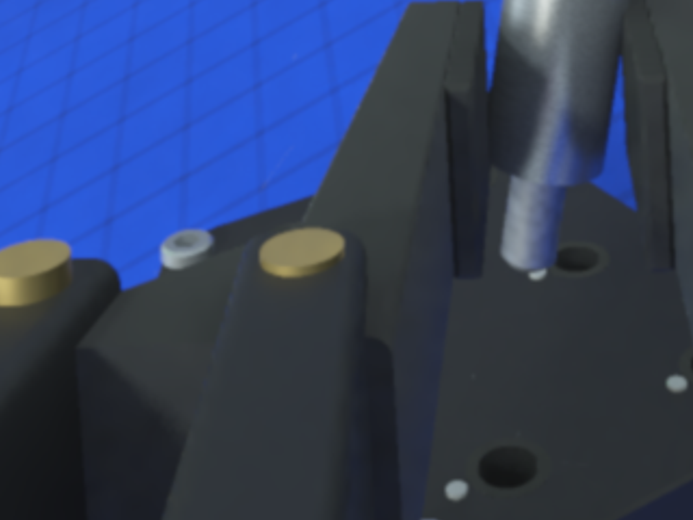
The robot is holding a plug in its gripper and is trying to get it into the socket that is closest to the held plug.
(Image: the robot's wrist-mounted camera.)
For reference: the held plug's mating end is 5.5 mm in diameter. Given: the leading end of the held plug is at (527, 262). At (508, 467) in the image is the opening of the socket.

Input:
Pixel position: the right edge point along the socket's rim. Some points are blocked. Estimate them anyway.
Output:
(539, 465)
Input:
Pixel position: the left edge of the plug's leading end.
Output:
(508, 260)
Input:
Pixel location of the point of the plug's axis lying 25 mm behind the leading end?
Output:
(562, 19)
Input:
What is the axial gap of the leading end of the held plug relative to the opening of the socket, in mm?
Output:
20.4 mm
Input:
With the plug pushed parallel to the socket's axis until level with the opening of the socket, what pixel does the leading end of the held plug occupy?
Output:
(537, 452)
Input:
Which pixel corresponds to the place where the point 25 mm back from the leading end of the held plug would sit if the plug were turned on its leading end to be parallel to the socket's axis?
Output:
(513, 20)
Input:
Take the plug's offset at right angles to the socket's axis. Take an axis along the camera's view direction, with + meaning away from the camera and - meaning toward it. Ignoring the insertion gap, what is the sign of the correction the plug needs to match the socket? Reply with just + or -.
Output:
-
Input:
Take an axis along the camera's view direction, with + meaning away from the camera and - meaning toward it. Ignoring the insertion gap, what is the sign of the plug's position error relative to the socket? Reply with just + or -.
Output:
+
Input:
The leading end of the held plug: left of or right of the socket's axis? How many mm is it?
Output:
Right, 3.1 mm
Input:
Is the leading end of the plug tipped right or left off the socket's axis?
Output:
Left
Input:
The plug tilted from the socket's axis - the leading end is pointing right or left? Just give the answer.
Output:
Left
